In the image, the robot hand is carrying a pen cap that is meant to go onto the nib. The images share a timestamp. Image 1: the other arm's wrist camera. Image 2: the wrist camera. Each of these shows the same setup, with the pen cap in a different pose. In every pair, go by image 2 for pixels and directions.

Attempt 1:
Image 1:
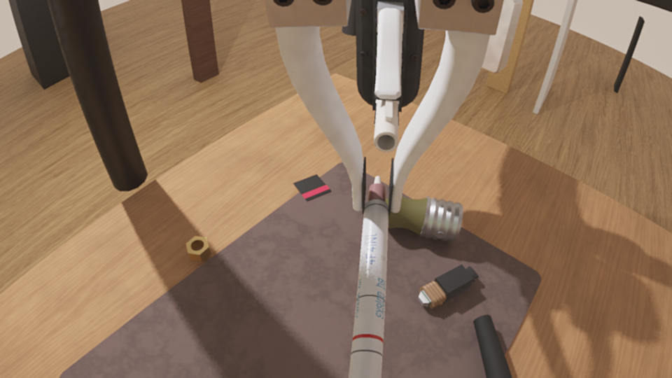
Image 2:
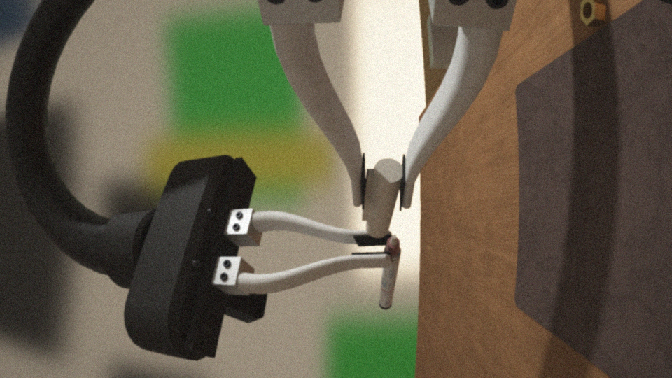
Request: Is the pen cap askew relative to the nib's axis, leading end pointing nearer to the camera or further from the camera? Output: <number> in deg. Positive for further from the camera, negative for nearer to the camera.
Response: 0.6

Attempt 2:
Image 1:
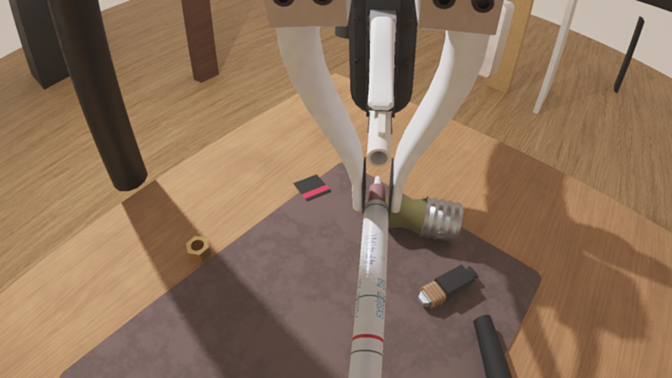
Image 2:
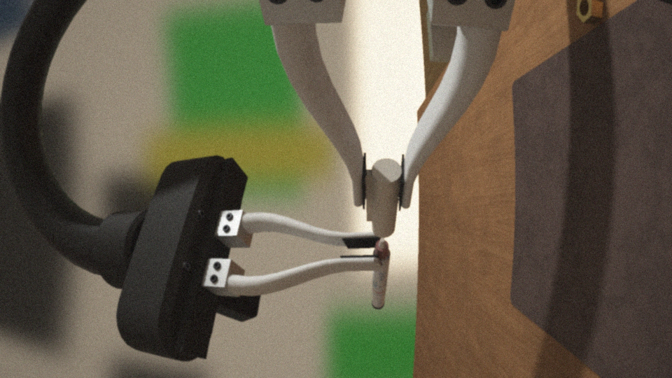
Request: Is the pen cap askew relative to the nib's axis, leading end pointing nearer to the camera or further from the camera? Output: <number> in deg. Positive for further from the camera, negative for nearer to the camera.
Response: 0.0
